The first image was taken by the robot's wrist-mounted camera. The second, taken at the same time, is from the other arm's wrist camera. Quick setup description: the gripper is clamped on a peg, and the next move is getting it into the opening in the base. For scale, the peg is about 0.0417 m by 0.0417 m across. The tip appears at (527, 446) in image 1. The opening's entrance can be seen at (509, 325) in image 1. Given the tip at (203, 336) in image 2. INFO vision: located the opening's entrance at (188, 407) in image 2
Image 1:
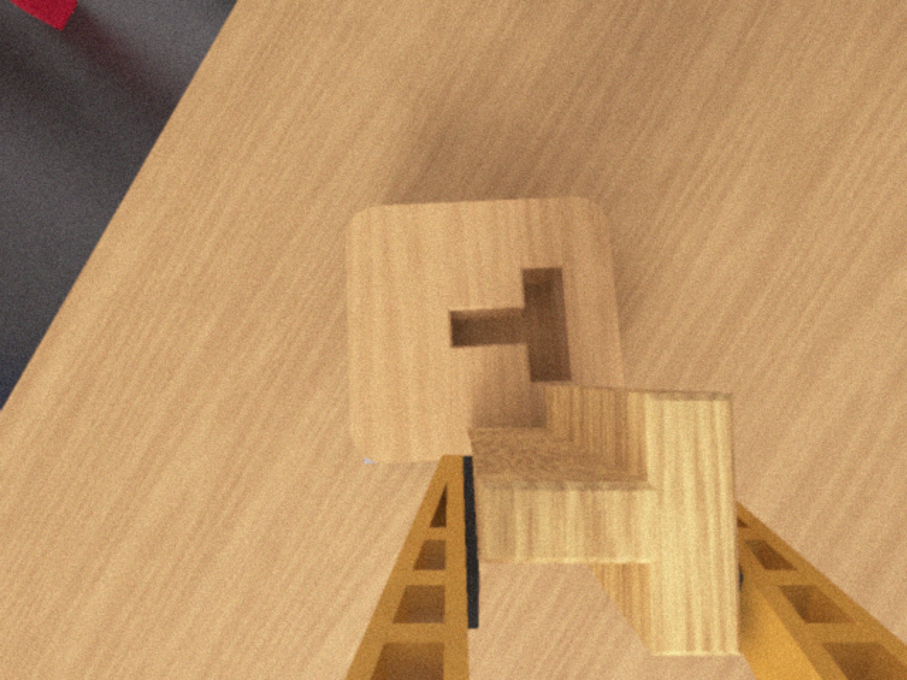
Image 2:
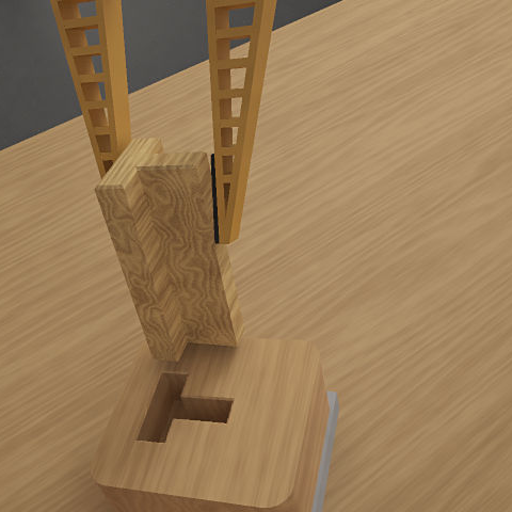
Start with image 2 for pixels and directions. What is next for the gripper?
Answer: Swing the peg's rear end 3.5° to the left and 3.9° toward the viewer, pivoting on its tip. Turn it 3.0° anticlockwise, as seen from its rear end. Shift the peg 20 mm to the left and 38 mm toward the viewer. Then slide it straight in.
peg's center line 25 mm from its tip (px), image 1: (537, 456)
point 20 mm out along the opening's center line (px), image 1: (515, 313)
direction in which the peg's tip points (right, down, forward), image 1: [0.00, 0.07, 1.00]
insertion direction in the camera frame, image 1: [-0.01, 0.16, 0.99]
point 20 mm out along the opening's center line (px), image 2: (177, 382)
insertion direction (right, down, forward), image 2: [0.29, 0.66, 0.69]
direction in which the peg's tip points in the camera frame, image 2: [0.25, 0.73, 0.64]
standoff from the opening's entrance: 4 mm
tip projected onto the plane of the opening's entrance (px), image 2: (205, 341)
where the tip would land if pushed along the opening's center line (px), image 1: (525, 446)
